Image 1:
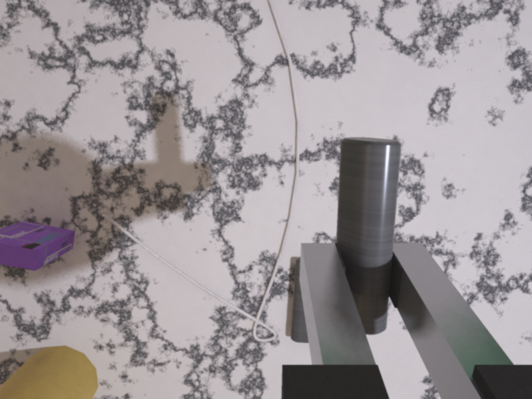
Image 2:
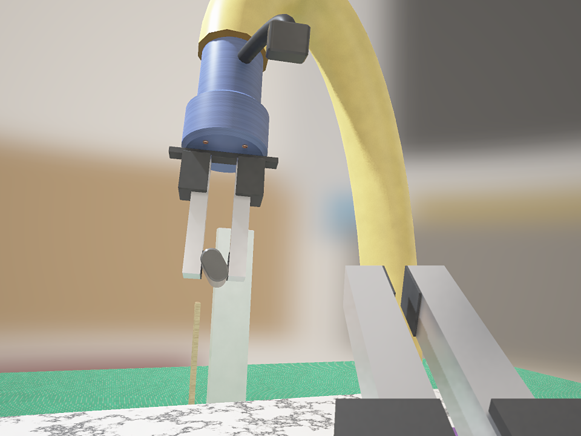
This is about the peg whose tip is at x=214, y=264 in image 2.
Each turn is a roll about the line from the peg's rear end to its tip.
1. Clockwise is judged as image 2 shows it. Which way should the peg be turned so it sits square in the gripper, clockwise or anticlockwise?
clockwise
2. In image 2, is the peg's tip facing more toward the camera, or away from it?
toward
